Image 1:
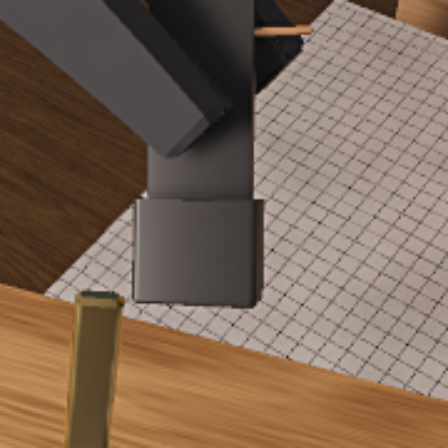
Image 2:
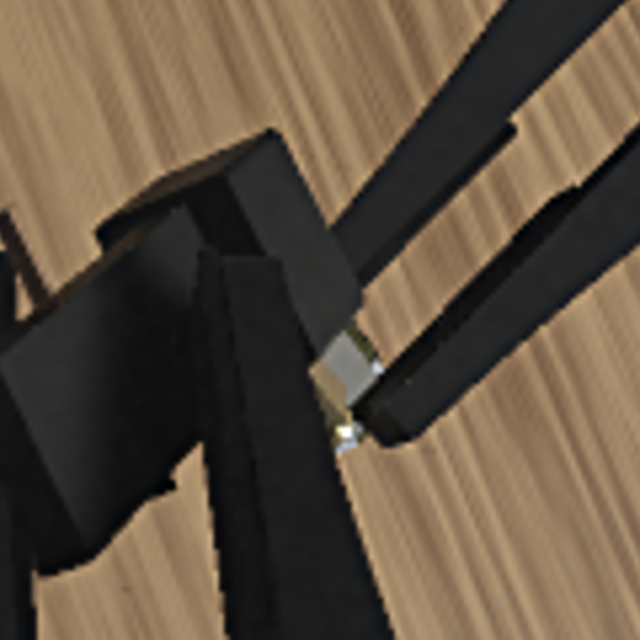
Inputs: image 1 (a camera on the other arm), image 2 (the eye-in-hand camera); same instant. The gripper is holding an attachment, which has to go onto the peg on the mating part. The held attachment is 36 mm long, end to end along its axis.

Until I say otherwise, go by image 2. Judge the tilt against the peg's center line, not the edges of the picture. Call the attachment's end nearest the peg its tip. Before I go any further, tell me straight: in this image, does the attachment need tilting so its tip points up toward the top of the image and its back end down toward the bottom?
No

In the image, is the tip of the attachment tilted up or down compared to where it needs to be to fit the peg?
up

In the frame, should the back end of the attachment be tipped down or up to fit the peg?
up

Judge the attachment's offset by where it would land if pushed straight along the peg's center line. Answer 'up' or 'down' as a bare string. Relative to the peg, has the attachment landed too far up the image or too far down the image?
up

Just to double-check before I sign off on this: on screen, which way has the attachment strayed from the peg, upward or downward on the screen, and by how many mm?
Upward, 10 mm

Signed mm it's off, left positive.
3 mm

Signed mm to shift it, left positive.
-3 mm

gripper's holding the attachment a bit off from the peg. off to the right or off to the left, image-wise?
to the left

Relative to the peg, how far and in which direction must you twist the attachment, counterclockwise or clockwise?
Twist it 14.7° counterclockwise.

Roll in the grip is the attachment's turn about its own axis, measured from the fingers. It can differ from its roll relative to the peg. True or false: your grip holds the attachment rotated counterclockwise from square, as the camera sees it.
True

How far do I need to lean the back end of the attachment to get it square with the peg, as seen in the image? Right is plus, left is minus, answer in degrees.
17.3°
